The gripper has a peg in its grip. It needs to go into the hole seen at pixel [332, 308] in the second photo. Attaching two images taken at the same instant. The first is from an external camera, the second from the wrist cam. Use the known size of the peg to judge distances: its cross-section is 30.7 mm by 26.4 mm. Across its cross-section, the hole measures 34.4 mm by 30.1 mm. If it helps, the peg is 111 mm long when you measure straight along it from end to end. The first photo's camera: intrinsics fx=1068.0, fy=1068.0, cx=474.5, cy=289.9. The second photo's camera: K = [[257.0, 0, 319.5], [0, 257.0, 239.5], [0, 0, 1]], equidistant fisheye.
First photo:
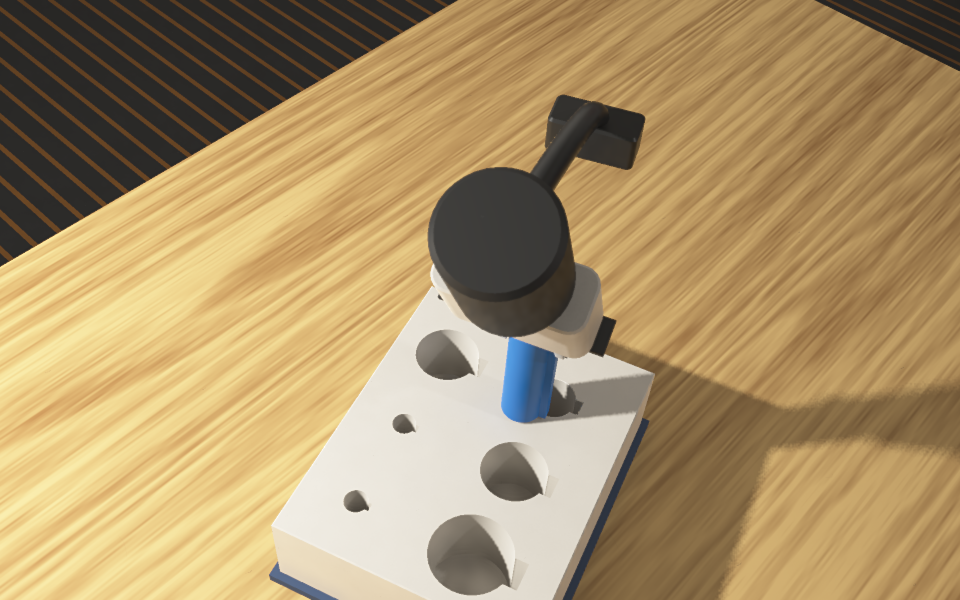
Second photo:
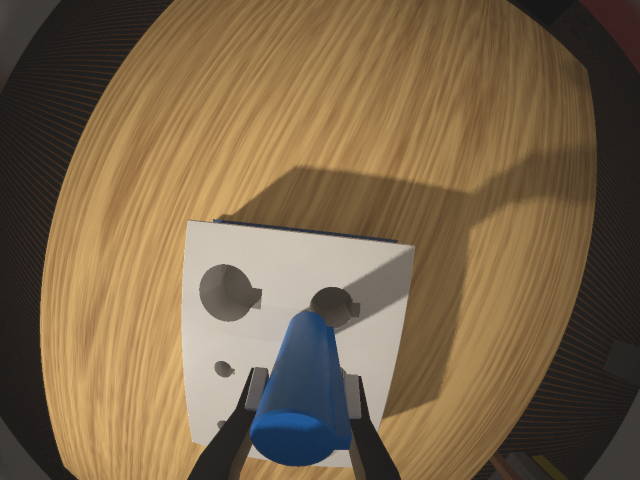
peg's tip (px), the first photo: (521, 406)
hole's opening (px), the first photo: (552, 397)
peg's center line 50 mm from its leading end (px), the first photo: (528, 359)
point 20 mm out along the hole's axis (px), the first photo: (555, 379)
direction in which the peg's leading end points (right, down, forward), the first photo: [-0.05, 0.65, 0.76]
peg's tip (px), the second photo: (307, 329)
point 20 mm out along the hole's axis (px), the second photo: (333, 316)
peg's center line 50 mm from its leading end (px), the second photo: (303, 360)
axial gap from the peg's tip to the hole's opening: 1.4 mm
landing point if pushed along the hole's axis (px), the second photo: (307, 328)
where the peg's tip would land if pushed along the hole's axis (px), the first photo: (521, 407)
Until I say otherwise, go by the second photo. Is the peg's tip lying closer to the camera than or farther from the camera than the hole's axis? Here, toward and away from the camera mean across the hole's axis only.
farther
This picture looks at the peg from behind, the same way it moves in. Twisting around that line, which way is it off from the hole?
Counterclockwise.
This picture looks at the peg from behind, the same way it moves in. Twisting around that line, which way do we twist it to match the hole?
Clockwise.
